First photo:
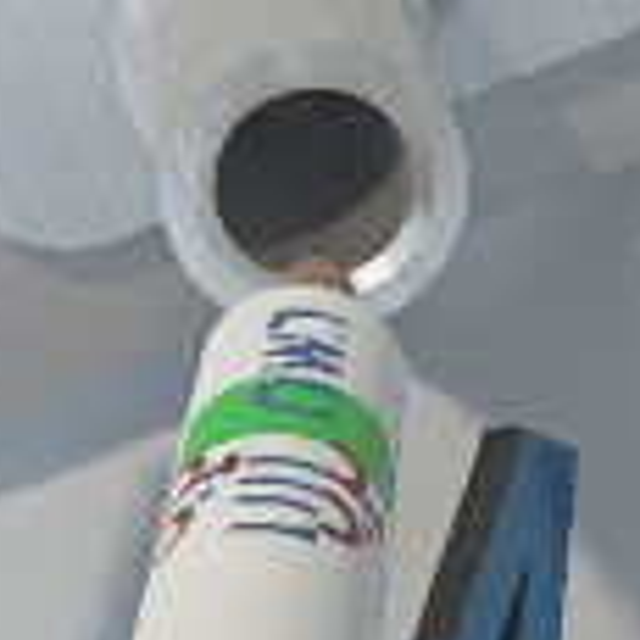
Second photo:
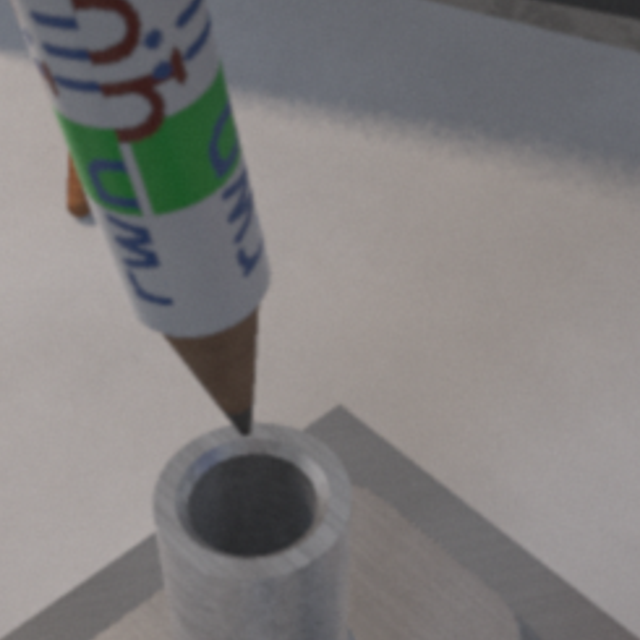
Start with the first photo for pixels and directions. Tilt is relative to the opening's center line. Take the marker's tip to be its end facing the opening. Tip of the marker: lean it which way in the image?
Left

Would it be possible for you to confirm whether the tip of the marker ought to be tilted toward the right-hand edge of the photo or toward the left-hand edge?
It ought to be tilted toward the left-hand edge.

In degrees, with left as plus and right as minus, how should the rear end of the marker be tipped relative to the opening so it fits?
-9.0°
